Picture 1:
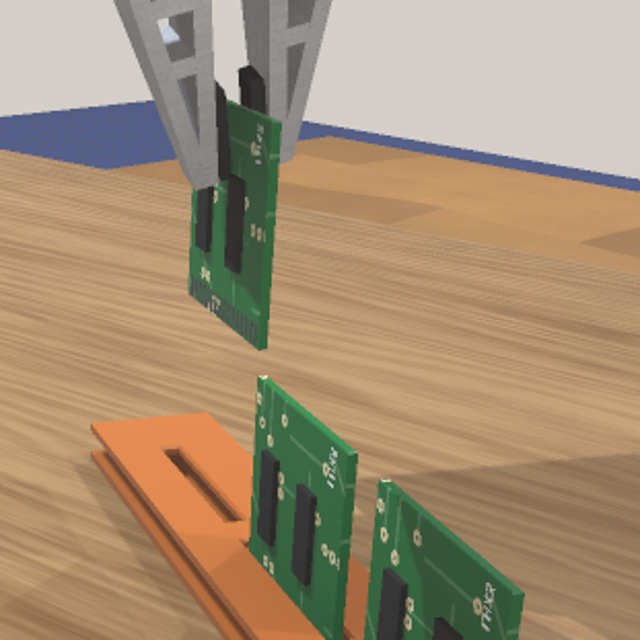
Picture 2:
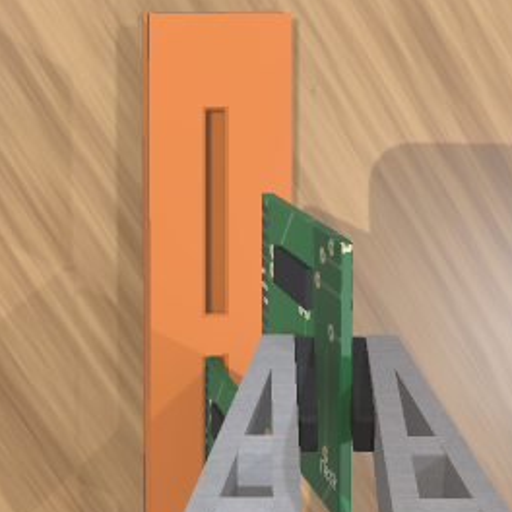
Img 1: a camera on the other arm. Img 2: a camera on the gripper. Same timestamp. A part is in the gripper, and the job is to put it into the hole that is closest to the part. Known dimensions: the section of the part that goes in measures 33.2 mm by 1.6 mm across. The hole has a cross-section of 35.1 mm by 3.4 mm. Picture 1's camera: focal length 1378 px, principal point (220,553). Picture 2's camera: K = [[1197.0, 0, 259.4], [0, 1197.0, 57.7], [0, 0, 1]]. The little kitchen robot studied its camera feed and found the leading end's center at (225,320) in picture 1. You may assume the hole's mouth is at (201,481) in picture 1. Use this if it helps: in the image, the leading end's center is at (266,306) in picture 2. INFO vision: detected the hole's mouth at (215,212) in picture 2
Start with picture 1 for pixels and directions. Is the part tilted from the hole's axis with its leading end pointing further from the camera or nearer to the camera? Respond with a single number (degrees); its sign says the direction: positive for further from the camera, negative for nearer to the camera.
0
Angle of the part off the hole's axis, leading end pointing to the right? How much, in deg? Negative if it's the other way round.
-1
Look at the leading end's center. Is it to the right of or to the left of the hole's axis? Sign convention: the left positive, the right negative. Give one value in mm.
-3.2
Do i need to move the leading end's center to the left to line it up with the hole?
Yes
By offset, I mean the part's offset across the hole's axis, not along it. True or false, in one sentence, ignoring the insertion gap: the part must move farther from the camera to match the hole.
True, it must move farther from the camera.
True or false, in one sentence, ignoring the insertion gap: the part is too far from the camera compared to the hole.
False, it is not too far from the camera.
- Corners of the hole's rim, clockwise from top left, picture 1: (162,447), (179,446), (245,519), (226,521)
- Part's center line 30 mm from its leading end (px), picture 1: (234,134)
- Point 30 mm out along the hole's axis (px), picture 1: (206,320)
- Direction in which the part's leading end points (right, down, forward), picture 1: [-0.05, 0.90, 0.43]
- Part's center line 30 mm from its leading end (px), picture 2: (333,371)
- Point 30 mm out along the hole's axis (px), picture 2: (259,250)
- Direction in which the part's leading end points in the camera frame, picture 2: [-0.26, -0.06, 0.96]
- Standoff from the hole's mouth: 32.2 mm
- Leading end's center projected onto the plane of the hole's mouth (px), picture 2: (218,257)
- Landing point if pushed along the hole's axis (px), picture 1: (218,497)
